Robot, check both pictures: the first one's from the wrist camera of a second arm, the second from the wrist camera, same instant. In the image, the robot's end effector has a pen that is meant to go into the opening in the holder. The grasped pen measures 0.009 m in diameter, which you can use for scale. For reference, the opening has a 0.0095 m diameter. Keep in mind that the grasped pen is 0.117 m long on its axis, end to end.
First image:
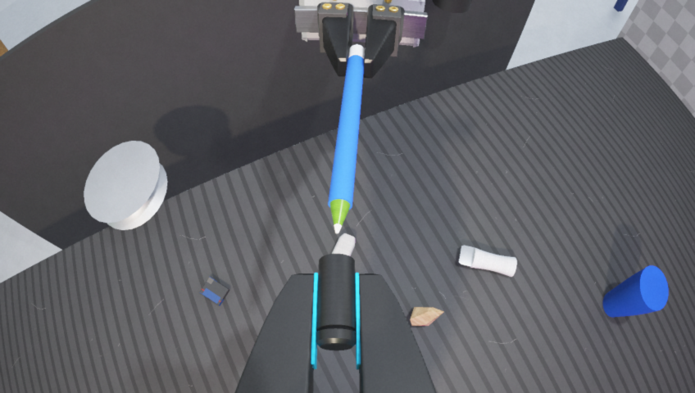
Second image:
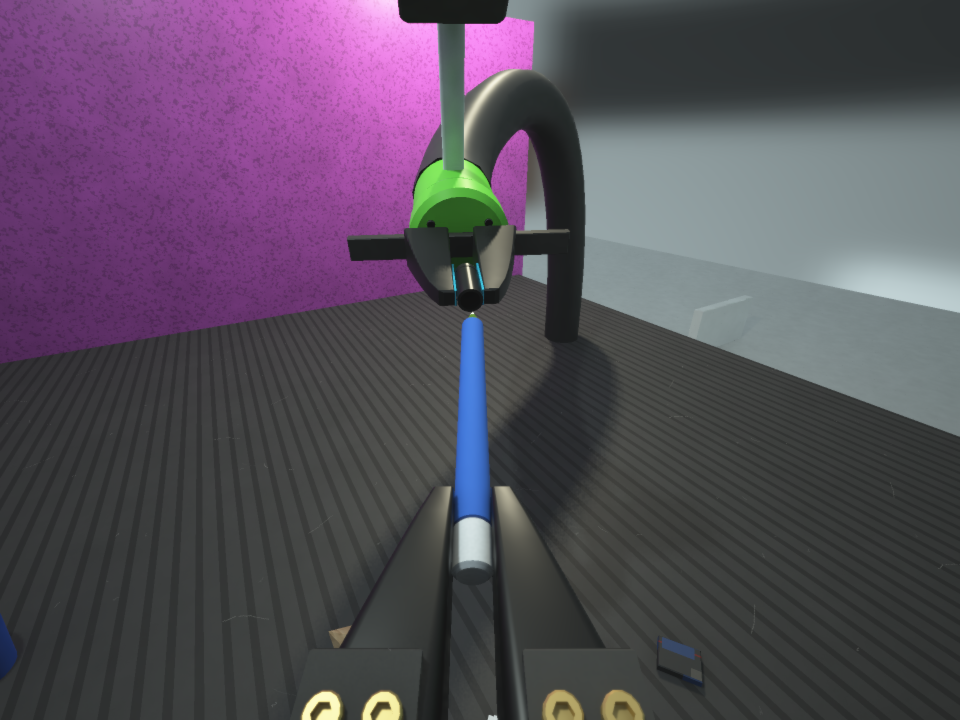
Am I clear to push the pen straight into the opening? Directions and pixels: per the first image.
No. Tilt the pen's rear end 5 degrees left and 3 degrees away from the camera, pivoting on its leading end. Then push it straight in.
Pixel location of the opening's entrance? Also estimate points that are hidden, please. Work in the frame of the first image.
(336, 262)
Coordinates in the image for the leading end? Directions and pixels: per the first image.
(336, 233)
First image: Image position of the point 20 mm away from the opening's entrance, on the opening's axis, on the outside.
(337, 213)
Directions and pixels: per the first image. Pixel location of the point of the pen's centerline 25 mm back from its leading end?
(343, 177)
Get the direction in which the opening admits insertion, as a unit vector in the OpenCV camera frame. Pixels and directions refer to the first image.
[0.00, 0.79, -0.62]
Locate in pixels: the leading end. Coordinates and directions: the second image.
(472, 313)
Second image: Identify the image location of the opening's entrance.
(470, 300)
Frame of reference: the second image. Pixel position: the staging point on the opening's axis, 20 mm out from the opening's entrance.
(474, 323)
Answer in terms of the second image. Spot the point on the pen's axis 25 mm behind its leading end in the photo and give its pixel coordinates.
(472, 343)
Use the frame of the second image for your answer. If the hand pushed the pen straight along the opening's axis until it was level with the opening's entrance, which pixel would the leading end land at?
(470, 300)
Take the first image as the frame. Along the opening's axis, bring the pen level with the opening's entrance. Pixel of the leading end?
(336, 262)
